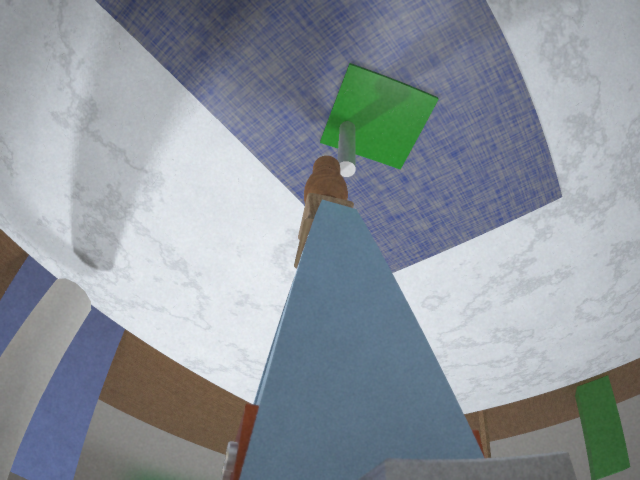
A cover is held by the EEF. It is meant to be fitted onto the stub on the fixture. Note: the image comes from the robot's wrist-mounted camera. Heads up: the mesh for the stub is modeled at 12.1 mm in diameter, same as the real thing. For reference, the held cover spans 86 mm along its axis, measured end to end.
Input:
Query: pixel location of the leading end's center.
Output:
(326, 167)
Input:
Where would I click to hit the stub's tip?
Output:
(346, 169)
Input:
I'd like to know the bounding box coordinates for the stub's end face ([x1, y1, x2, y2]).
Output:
[336, 161, 355, 177]
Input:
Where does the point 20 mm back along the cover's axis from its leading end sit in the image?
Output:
(326, 181)
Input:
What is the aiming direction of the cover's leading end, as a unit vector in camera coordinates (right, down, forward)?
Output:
[0.03, -0.57, 0.82]
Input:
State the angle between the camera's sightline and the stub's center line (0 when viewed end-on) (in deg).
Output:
33
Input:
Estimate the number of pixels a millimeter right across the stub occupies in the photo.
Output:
1.6
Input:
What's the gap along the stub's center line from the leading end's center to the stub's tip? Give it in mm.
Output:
1.6 mm
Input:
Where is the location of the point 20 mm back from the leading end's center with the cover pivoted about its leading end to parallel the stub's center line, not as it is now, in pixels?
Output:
(324, 186)
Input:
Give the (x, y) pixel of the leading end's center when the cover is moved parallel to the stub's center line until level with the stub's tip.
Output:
(326, 166)
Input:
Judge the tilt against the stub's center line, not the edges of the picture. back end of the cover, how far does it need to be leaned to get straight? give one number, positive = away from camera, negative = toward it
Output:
+10°
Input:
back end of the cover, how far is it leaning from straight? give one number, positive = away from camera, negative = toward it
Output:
-10°
